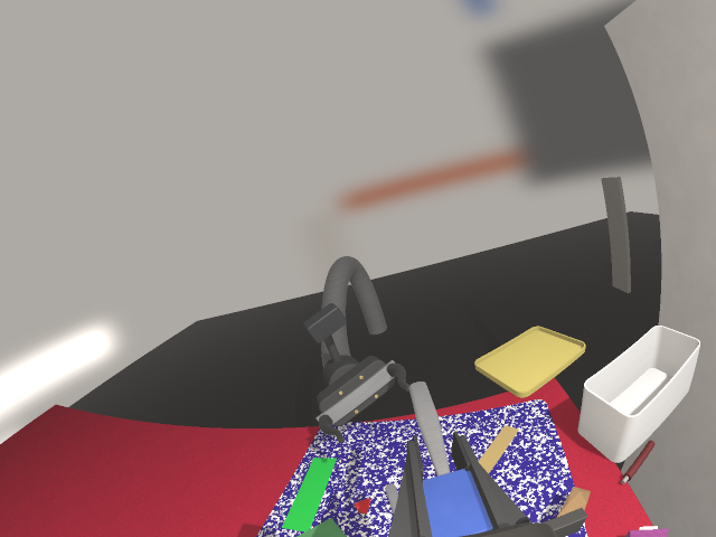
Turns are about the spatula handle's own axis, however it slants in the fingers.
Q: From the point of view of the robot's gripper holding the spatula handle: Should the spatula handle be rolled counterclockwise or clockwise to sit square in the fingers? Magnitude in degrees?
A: Clockwise, 13 degrees
